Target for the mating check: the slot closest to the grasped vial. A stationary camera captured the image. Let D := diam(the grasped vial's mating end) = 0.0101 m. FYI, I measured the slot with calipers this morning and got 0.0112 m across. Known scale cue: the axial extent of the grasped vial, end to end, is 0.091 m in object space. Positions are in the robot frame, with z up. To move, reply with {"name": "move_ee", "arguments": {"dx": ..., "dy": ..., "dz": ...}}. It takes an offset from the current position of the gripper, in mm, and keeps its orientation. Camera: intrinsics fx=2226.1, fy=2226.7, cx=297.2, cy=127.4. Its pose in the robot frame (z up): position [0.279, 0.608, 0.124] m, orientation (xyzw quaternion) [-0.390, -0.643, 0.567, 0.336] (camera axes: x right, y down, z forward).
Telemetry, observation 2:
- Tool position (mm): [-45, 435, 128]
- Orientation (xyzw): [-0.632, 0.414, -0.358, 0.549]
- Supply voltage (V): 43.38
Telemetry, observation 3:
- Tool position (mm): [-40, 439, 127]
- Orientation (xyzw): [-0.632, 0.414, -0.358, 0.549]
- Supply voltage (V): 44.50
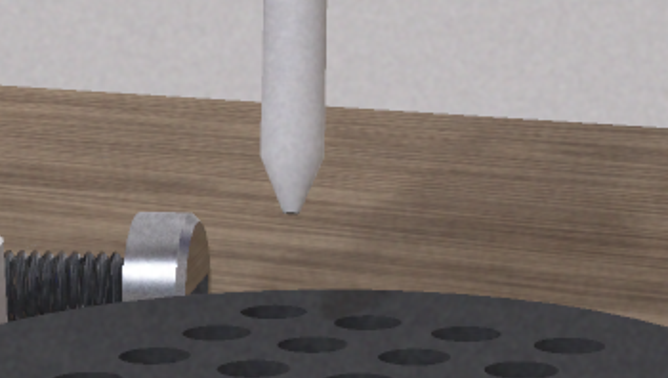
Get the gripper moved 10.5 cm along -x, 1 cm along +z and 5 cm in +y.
{"name": "move_ee", "arguments": {"dx": -105, "dy": 50, "dz": 10}}

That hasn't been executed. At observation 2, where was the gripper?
[-45, 435, 128]
